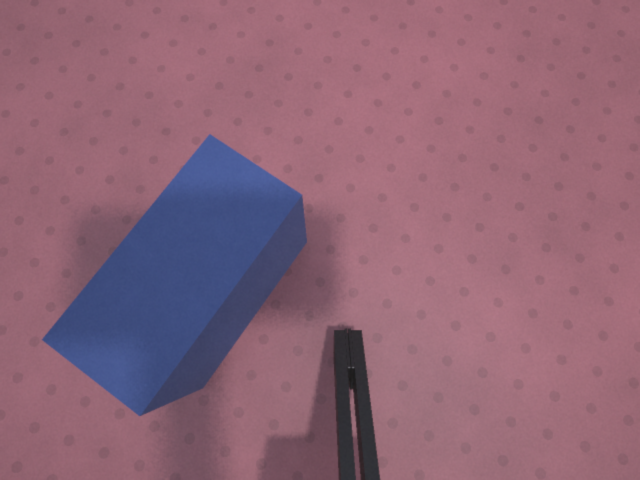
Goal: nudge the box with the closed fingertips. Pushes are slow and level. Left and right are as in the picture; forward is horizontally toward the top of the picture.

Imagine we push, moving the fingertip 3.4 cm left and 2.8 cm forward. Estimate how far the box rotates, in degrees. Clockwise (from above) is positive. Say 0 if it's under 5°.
-19

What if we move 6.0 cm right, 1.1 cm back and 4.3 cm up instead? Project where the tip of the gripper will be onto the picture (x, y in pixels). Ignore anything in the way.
(624, 391)
